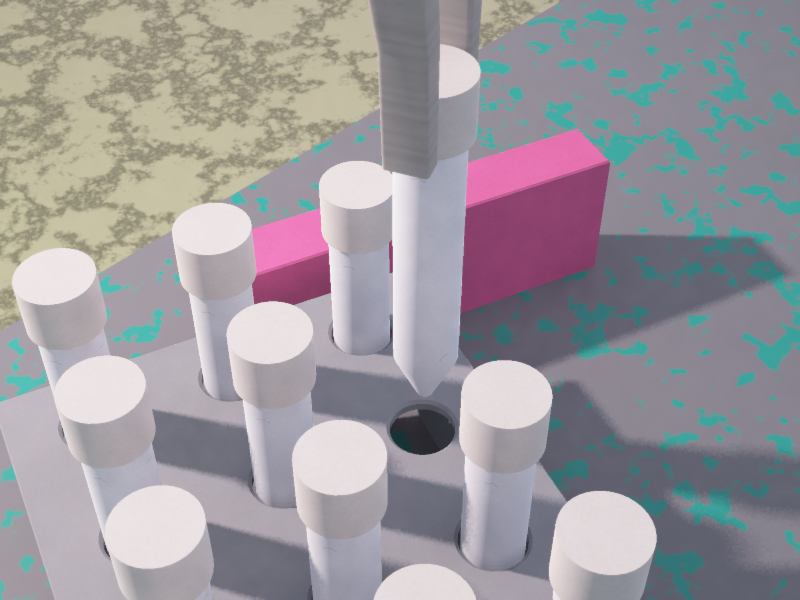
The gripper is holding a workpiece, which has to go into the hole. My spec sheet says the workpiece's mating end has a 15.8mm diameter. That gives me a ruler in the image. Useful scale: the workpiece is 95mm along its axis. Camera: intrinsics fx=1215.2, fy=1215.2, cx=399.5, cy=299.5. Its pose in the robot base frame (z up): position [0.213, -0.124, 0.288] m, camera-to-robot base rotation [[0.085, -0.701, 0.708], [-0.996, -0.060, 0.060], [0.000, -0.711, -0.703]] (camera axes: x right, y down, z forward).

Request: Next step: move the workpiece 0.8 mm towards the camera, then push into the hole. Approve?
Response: Not yet. That move goes the wrong way. Move the workpiece 0.8 mm away from the camera. Then slide it straight in.
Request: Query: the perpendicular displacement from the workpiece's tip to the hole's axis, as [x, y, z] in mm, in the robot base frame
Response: [0.8, 0.5, 0.0]
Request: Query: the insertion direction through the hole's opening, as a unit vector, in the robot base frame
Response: [0.00, 0.00, -1.00]
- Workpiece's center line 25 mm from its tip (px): (426, 321)
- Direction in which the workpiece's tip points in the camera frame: [0.00, 0.71, 0.70]
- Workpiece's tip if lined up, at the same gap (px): (423, 388)
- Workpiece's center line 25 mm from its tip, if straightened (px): (426, 321)
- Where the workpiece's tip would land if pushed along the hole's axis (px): (424, 429)
